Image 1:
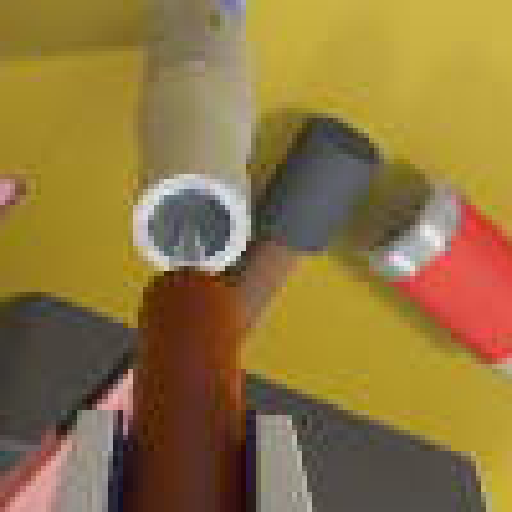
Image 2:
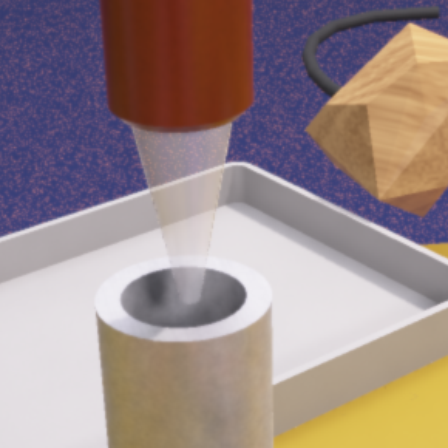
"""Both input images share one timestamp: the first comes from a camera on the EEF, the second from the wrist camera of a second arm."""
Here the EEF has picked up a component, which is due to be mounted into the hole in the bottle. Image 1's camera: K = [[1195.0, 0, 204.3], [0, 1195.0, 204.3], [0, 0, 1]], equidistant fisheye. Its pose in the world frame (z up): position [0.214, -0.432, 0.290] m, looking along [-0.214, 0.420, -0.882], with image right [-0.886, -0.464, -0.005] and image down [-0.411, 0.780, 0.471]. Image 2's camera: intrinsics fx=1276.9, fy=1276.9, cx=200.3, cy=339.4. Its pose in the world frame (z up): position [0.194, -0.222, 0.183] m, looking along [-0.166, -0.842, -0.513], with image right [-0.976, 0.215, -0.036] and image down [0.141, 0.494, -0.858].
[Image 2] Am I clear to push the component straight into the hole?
Yes. It's lined up and straight, so guide it straight in.

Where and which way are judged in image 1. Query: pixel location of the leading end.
(190, 234)

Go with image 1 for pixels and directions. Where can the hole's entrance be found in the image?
(191, 227)

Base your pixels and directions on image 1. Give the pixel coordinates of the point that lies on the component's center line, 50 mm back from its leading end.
(184, 419)

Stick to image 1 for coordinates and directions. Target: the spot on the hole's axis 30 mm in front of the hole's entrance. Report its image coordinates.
(188, 327)

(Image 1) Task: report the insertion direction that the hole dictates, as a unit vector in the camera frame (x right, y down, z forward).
[0.01, -0.47, 0.88]

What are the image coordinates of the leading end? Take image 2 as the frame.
(190, 299)

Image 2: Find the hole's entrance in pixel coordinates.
(183, 296)

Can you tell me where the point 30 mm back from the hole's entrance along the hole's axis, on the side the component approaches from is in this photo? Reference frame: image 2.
(170, 30)

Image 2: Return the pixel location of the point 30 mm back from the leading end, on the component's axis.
(177, 31)

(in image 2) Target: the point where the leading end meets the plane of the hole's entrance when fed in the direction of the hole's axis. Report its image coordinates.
(190, 300)

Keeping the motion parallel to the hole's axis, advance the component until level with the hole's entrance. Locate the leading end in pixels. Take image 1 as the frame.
(190, 233)
